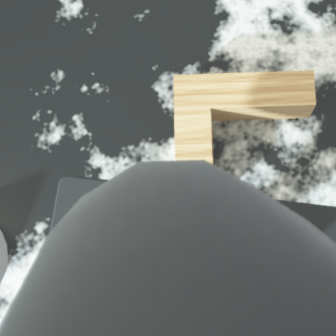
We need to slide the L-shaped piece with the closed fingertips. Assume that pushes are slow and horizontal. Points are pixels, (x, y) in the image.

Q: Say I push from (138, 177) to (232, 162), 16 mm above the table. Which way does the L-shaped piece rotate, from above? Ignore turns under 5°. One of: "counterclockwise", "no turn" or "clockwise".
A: counterclockwise
